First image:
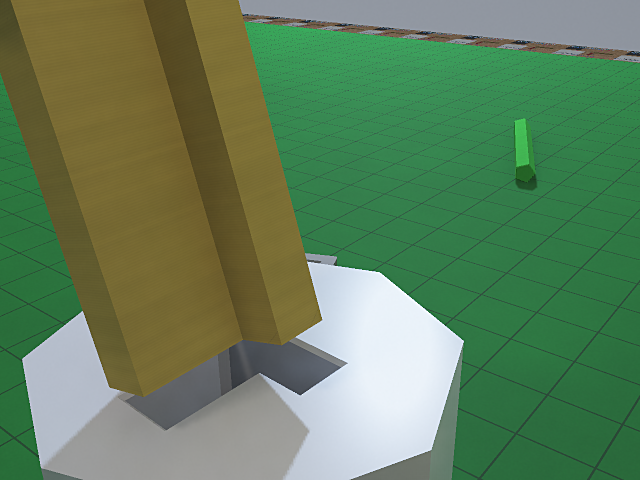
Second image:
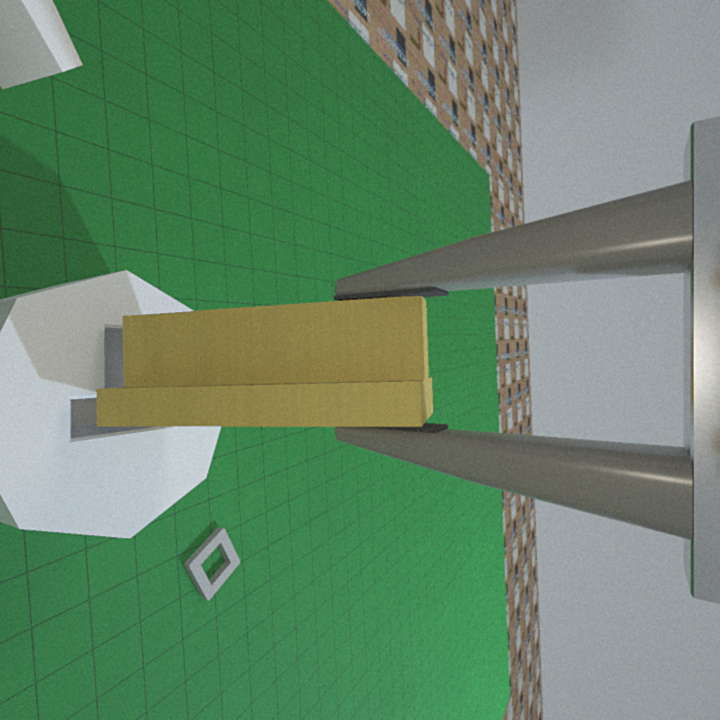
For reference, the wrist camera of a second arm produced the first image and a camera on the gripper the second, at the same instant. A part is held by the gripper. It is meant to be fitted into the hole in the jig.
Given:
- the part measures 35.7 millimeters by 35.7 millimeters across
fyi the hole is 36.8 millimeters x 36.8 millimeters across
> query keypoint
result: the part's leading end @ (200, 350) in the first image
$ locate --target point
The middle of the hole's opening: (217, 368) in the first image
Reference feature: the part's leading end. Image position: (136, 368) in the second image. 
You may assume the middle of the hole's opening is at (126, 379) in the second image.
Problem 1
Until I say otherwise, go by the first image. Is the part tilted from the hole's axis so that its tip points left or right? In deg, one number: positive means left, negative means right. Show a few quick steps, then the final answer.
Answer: Tip at (200, 350)
50 mm back along its center line: (125, 104)
If it were straight, that would be at (176, 104)
The difference has a component of 54.4 px left
At about 5.74 px/mm, that's 54.4 / 5.74 = 9.5 mm
Its tail end leans asin(9.5 / 50) = 11° that way, so its tip points right
So: -11
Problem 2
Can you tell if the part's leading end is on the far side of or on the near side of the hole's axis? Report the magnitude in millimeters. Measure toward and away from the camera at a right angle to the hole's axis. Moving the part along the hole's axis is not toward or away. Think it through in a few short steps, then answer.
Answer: The first image: tip at (200, 350), hole at (217, 368)
The second image: tip at (136, 368), hole at (126, 379)
Let g be the gap along the axis, d the offset away from the first image's camera, and s the offset to the right in the first image
s ≈ -3.0 mm
In the first image it looks 4.0 mm out along the axis: 0.82 g + 0.57 d + 0.01 s = 4.0
In the second image it looks -3.9 mm across the axis (down is positive): 0.58 d + 0.82 s = -3.9
Solving: g = 6.6 mm, d = -2.5 mm
So: Near side, 2.5 mm
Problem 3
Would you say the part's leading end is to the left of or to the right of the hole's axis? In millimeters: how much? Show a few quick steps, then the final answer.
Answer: Tip at (200, 350), hole at (217, 368)
Gap along the axis ≈ 6.6 mm
Pushed straight in, it lands at (203, 377)
Its miss has a component of 14.6 px left
Scale that way ≈ 4.89 px/mm
Offset = 14.6 / 4.89 = 3.0 mm
So: Left, 3.0 mm
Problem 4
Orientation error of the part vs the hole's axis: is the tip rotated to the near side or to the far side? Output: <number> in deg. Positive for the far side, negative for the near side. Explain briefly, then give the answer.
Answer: If it were straight, the part would be seen about 57° from end-on
It's seen about 71° from end-on
Its tail end leans 71 - 57 = 14° to the far side, so its tip points to the near side
So: -14
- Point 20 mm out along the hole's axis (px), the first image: (210, 284)
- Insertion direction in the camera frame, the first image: [0.02, 0.90, 0.43]
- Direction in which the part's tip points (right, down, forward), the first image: [0.24, 0.94, 0.23]
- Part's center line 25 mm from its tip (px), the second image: (200, 366)
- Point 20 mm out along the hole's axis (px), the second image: (161, 379)
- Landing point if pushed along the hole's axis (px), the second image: (125, 368)
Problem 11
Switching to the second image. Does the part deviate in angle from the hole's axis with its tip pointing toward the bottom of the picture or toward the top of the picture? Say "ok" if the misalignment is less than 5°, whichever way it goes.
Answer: ok
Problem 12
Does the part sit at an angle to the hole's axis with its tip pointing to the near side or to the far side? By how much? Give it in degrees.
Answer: Near side, 17°
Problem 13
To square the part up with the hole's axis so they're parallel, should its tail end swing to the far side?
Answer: No
